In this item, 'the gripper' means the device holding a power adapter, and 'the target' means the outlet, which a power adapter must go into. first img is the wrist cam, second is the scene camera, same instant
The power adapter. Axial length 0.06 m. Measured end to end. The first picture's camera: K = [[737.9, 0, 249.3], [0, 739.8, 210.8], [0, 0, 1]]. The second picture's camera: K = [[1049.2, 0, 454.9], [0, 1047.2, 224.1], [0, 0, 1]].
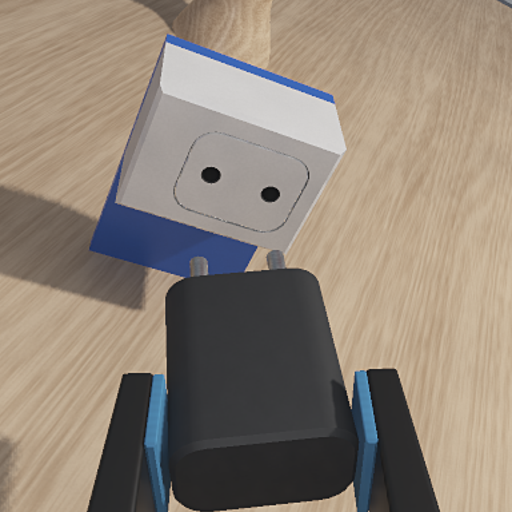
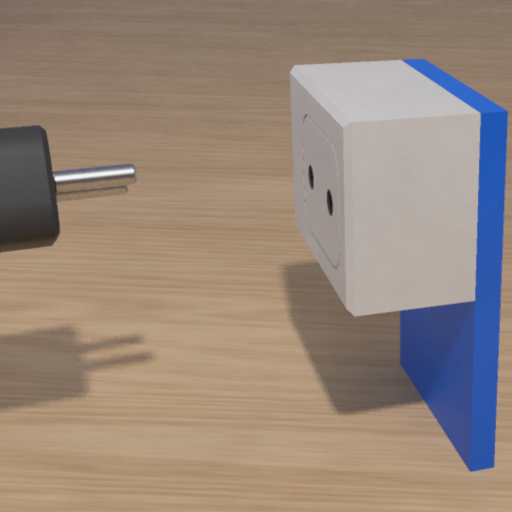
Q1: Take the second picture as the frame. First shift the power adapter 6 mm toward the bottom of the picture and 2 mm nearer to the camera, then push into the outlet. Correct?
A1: No. Tilt the power adapter's rear end 4 degrees further from the camera, pivoting on its tip. Roll it 24 degrees clockwise, as seen from its rear end. Then make that move, and guide it straight in.

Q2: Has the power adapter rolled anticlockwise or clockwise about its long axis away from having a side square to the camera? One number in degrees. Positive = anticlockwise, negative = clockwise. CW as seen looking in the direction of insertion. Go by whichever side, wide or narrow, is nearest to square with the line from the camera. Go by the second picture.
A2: 6
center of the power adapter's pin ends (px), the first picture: [236, 258]
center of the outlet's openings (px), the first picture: [240, 184]
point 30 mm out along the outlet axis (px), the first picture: [243, 249]
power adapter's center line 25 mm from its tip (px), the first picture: [246, 334]
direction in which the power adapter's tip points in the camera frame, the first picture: [-0.10, -0.62, 0.78]
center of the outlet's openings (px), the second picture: [320, 189]
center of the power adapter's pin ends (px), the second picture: [130, 179]
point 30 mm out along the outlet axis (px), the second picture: [183, 201]
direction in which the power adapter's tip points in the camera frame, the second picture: [0.91, -0.13, 0.39]
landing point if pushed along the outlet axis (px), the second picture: [315, 164]
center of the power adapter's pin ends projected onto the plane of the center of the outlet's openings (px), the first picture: [234, 168]
